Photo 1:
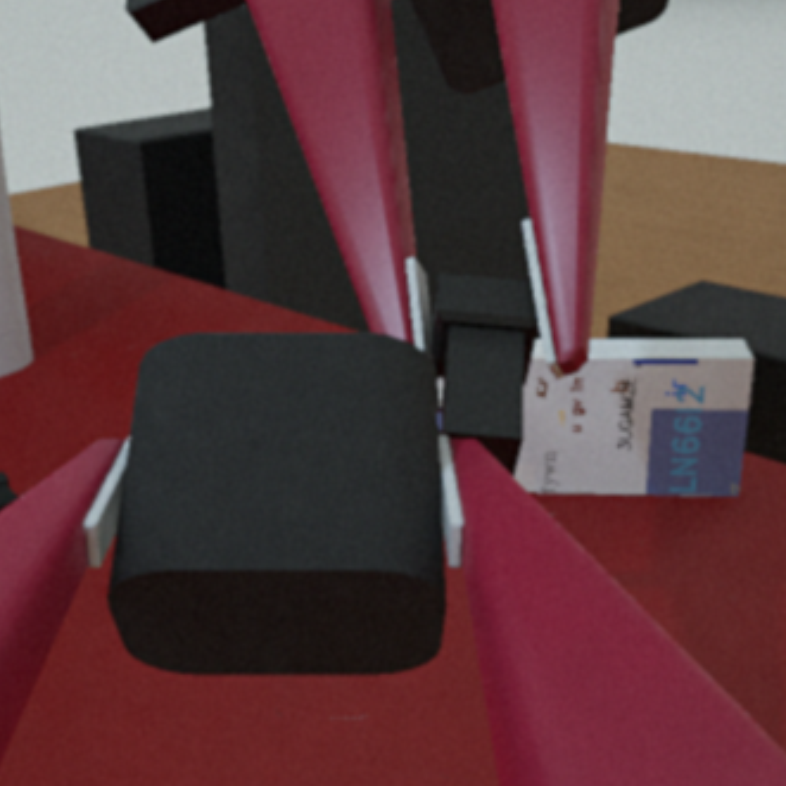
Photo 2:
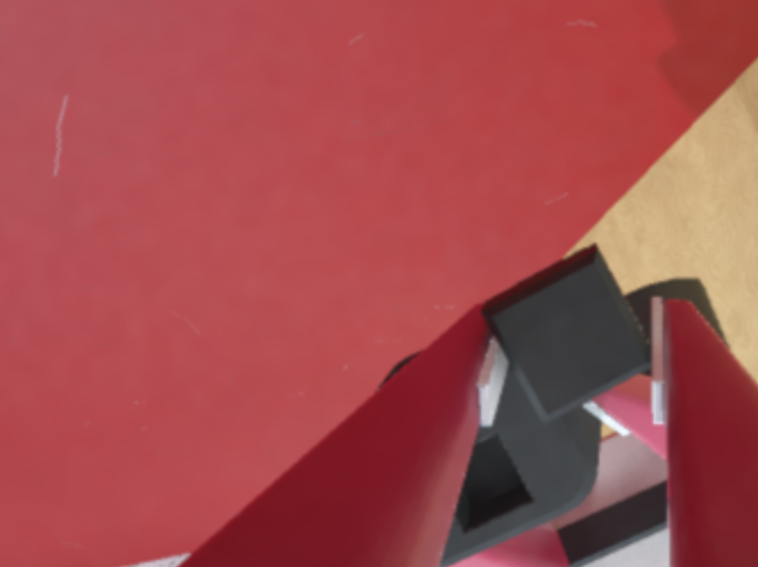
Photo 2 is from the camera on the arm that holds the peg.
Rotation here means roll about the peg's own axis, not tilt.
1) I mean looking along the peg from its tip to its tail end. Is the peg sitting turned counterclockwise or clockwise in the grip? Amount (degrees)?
Clockwise, 27°
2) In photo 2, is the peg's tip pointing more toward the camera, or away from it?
Away
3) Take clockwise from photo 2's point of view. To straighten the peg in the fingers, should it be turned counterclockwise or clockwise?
Clockwise
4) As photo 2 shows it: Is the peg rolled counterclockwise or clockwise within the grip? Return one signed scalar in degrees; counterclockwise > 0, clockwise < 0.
27
